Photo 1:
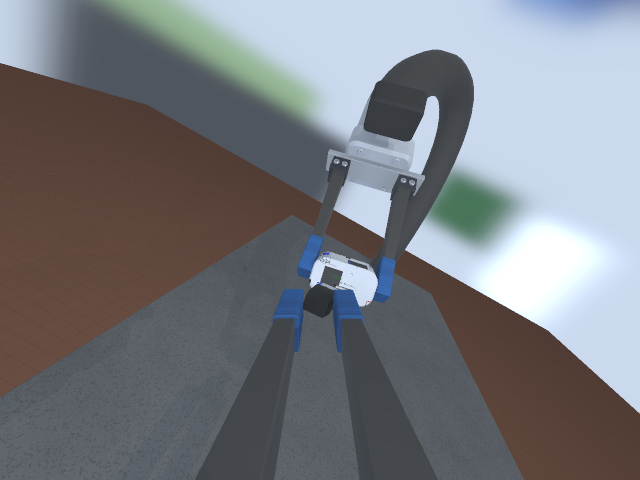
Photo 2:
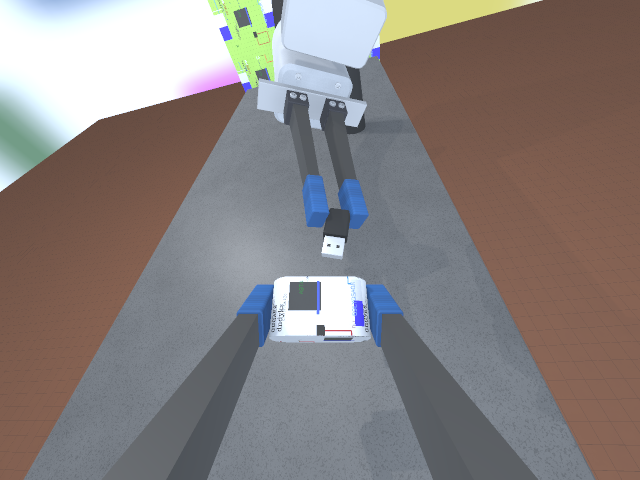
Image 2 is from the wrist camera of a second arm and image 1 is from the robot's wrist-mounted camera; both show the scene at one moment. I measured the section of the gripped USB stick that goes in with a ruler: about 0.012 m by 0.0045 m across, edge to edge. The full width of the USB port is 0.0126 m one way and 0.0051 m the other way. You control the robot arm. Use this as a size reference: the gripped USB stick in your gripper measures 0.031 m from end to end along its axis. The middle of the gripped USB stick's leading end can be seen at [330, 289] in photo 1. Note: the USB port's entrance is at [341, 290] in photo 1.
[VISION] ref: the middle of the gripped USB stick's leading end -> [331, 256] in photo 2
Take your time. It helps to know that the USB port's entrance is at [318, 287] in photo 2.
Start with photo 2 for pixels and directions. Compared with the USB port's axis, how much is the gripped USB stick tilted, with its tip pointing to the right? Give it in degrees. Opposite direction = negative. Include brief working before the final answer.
Tip at [331, 256]
30 mm back along its center line: [339, 214]
If it were straight, that would be at [330, 213]
The difference has a component of 8.5 px to the right
At about 1.59 px/mm, that's 8.5 / 1.59 = 5.3 mm
Its rear end leans asin(5.3 / 30) = 10° that way, so its tip points to the left
So: -10

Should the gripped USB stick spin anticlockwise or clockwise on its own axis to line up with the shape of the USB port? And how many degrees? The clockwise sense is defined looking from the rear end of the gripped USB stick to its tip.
2° anticlockwise

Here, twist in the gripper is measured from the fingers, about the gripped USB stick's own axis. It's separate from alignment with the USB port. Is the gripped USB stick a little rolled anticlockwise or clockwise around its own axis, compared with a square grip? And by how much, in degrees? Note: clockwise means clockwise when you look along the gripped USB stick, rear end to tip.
18° clockwise

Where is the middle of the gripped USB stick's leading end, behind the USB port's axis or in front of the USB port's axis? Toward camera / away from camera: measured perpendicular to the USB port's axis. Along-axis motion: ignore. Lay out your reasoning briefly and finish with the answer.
Photo 2: tip at [331, 256], USB port at [318, 287]
Photo 1: tip at [330, 289], USB port at [341, 290]
Let g be the gap along the axis, d the offset away from photo 2's camera, and s the offset to the right in photo 2
s ≈ 7.9 mm
In photo 2 it looks 17.6 mm out along the axis: 0.95 g - 0.3 d + 0.01 s = 17.6
In photo 1 it looks 0.4 mm out along the axis: 0.3 g + 0.93 d - 0.21 s = 0.4
Solving: g = 17.4 mm, d = -3.4 mm
So: in front

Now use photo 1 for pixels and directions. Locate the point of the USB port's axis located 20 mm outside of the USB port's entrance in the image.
[340, 300]

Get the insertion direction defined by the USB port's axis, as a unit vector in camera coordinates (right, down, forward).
[0.12, -0.10, 0.99]

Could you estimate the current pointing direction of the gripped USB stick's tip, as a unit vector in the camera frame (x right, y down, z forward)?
[0.30, -0.07, 0.95]

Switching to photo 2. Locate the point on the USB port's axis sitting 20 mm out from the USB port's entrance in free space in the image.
[318, 254]

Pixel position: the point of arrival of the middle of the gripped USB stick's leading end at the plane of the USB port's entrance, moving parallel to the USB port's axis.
[332, 285]

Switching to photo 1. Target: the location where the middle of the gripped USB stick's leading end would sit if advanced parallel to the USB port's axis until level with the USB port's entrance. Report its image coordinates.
[332, 282]
